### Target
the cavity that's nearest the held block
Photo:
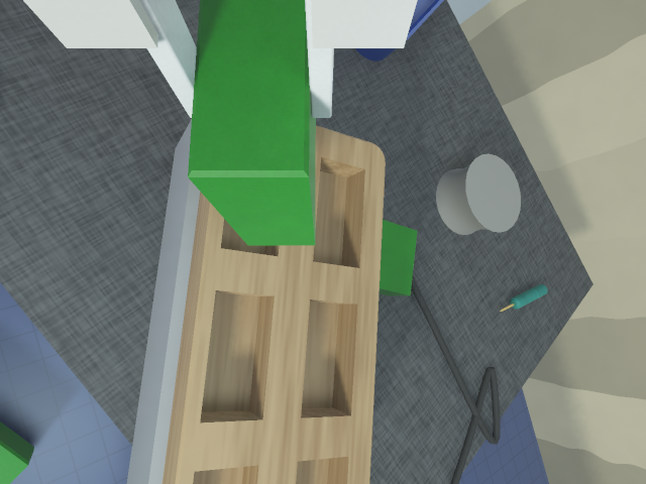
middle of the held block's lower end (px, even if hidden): (283, 181)
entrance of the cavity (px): (256, 195)
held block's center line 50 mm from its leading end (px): (264, 109)
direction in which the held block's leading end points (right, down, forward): [0.00, 0.20, 0.98]
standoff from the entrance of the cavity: 28.6 mm
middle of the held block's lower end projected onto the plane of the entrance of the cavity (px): (255, 198)
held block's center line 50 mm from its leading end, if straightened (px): (362, 132)
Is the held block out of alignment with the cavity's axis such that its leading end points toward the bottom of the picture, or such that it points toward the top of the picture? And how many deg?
down, 4 degrees
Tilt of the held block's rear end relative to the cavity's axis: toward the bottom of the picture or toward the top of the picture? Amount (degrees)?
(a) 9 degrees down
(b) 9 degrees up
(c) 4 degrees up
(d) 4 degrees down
c
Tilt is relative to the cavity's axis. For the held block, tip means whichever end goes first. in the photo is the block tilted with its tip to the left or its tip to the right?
right
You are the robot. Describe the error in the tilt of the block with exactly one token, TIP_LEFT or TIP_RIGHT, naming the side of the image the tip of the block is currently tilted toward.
TIP_RIGHT
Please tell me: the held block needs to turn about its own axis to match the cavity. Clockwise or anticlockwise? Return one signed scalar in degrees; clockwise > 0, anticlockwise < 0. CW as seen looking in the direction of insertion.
4
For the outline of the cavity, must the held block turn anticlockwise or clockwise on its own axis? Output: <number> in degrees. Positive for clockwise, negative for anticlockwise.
4
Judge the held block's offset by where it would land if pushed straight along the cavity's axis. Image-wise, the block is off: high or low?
Low
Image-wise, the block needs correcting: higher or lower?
Higher
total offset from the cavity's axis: 1.5 mm
